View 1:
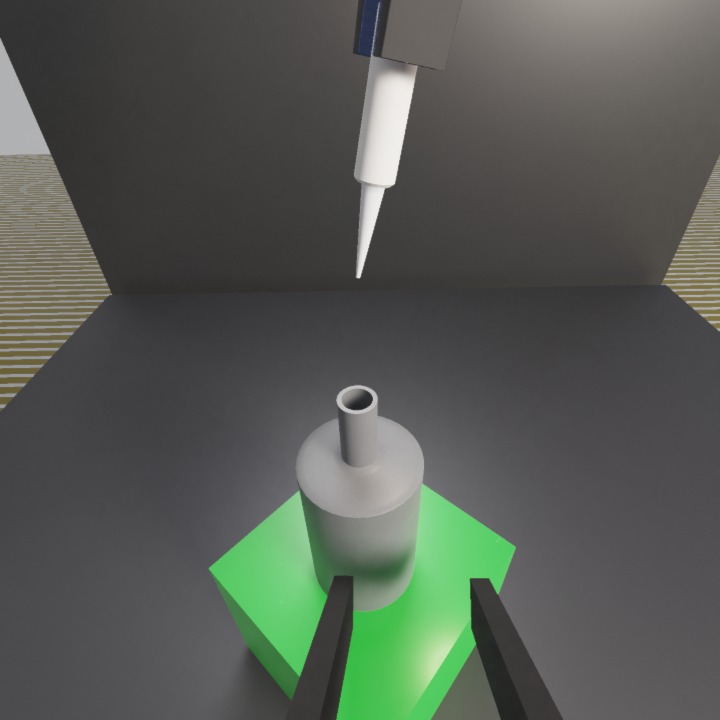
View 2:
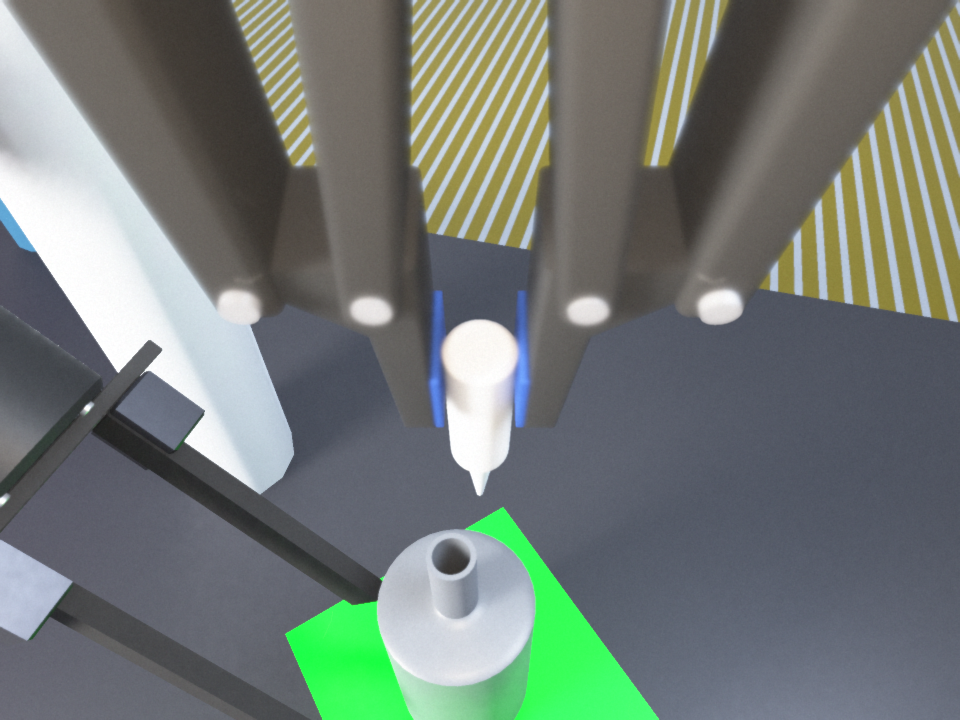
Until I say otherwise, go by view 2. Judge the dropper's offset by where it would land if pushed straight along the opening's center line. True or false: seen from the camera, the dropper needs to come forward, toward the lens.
False
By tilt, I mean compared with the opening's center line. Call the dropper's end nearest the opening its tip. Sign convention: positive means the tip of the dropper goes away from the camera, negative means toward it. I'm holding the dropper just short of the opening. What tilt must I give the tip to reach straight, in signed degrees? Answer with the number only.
-12
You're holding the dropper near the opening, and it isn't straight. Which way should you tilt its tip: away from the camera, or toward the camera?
toward
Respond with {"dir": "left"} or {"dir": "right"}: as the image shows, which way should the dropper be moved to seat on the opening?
{"dir": "left"}
